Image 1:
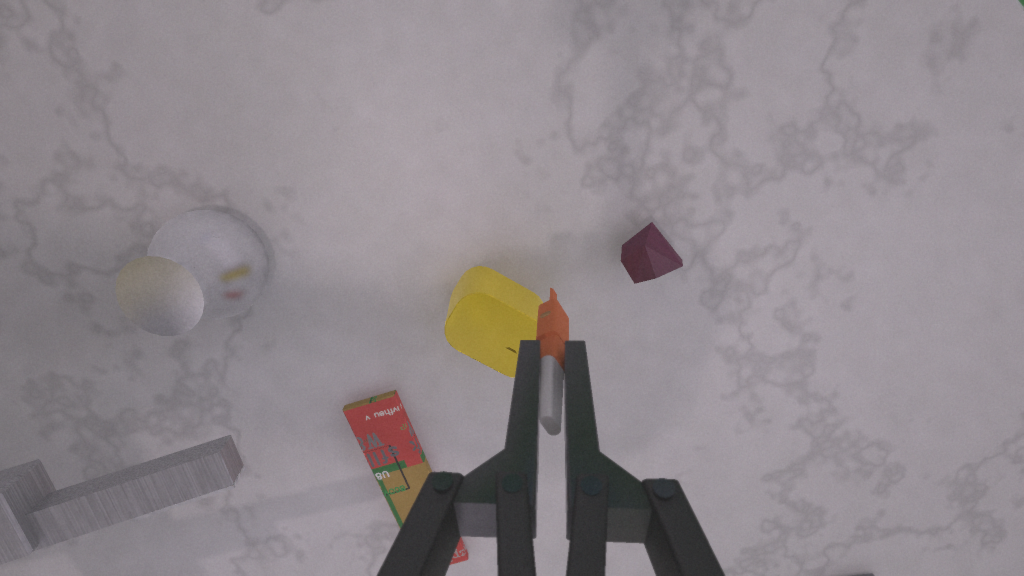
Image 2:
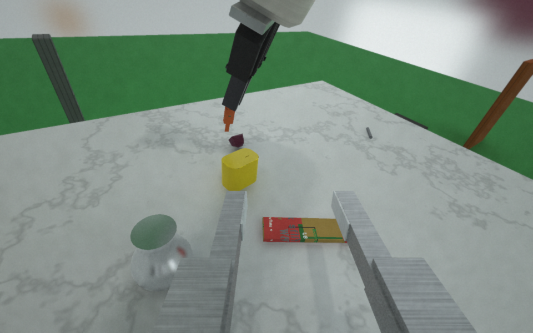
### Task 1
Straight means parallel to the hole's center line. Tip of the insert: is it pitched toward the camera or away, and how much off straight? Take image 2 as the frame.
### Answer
Away, 9°
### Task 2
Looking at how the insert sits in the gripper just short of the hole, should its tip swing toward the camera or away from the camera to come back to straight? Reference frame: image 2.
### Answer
Its tip should swing 9° toward the camera.
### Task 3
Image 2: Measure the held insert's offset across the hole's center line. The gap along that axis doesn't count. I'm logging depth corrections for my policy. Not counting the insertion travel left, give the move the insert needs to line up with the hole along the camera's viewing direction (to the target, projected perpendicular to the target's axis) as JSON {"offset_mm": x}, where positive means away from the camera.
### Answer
{"offset_mm": -23.1}
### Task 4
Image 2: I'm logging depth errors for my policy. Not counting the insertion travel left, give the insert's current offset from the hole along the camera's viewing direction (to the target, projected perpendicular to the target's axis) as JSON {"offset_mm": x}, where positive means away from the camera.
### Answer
{"offset_mm": 23.1}
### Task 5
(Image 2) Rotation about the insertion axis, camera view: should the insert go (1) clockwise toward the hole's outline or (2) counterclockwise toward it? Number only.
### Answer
2
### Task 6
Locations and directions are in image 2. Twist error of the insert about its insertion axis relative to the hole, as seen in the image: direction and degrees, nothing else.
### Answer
clockwise 28°
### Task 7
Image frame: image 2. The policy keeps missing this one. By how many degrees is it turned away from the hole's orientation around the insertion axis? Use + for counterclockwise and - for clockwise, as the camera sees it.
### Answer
-28°
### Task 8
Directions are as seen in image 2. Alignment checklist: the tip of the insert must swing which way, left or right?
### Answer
right
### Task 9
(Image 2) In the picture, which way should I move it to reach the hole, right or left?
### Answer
right
